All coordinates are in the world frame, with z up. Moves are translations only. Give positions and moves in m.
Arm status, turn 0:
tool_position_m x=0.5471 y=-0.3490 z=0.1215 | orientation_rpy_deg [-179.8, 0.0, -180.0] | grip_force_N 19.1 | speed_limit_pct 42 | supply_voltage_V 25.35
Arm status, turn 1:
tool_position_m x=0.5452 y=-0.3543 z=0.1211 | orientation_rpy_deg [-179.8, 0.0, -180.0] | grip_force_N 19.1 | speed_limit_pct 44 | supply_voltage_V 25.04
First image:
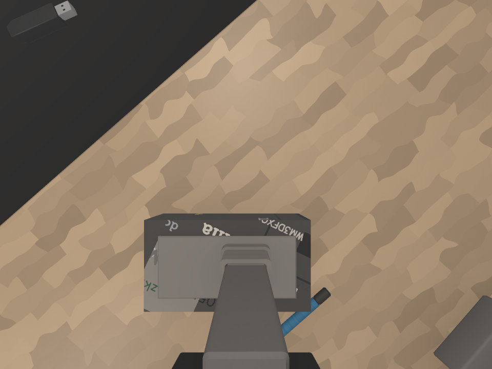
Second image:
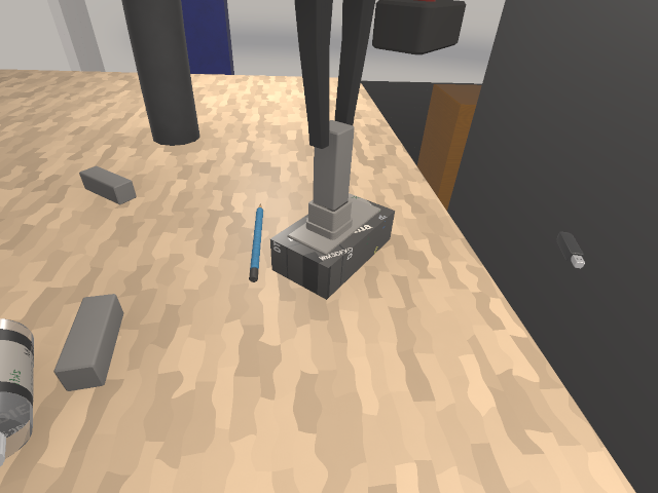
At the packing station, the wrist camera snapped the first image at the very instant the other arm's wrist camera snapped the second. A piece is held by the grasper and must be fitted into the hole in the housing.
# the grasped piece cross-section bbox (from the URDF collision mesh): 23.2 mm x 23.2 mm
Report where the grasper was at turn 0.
x=0.5471 y=-0.3490 z=0.1215

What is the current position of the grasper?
x=0.5452 y=-0.3543 z=0.1211
